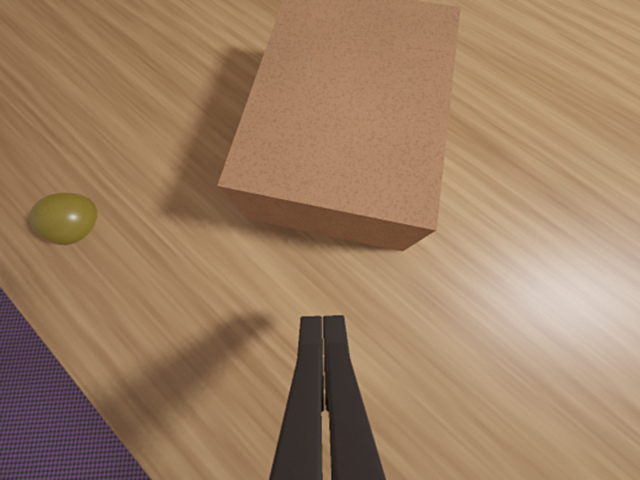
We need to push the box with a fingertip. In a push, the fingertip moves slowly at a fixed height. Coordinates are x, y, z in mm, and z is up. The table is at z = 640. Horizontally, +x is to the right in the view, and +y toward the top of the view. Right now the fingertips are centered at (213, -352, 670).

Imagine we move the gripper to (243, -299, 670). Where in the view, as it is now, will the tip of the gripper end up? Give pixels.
(388, 202)

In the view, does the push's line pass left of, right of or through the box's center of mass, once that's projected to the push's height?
Right of it

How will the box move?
It slides, and turns counterclockwise by about 10° (seen from above).

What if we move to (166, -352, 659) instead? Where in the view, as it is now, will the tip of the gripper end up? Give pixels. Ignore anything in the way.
(219, 319)

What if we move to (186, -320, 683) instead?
(254, 240)

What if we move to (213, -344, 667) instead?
(322, 302)

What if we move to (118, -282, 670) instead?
(124, 170)
